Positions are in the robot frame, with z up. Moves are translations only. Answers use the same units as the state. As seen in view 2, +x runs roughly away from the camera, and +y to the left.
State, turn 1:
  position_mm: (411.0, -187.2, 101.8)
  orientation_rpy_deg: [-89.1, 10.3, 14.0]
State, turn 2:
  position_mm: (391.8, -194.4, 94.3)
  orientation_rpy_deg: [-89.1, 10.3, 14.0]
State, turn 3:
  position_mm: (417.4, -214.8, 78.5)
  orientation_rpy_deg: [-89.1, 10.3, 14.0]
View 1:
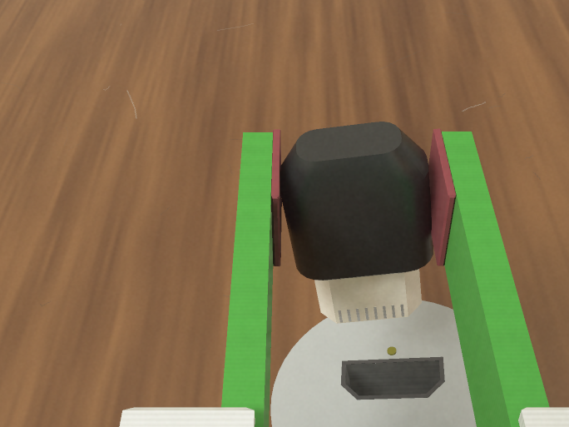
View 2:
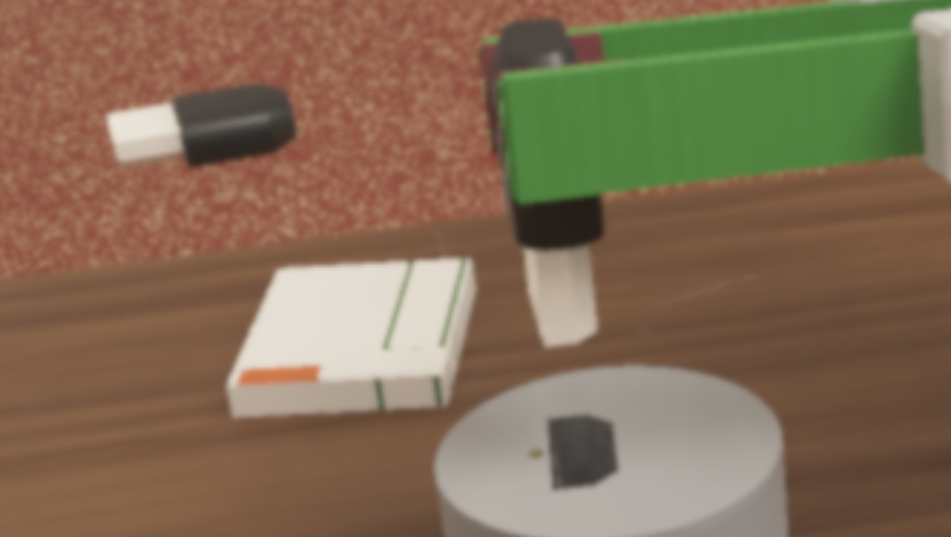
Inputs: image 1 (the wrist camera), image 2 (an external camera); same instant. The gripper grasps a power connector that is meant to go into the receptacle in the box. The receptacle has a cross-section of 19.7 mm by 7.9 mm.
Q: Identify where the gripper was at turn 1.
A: (411.0, -187.2, 101.8)

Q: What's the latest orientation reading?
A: [-89.1, 10.3, 14.0]

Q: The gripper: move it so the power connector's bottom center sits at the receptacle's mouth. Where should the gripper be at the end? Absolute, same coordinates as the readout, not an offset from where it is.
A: (419.1, -215.1, 55.9)

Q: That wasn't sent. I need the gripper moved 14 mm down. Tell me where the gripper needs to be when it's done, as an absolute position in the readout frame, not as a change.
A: (417.4, -214.8, 64.5)
